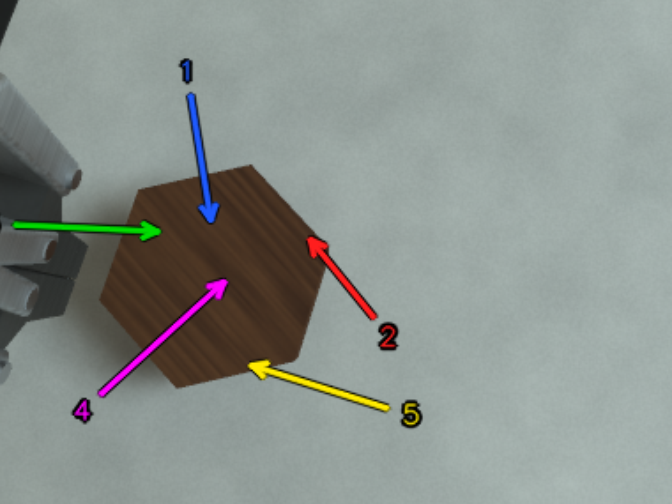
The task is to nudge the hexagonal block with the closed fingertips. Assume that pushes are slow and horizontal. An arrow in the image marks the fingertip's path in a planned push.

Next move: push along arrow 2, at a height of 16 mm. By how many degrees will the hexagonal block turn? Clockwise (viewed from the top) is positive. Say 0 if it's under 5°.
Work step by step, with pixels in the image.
The push goes from [373, 316] to [310, 239].
In the image, it goes mostly up.
The center of mass is at [222, 278].
The push's line passes right of the center of mass.
Pushing up, right of the center of mass, turns it counterclockwise.
Answer: -14
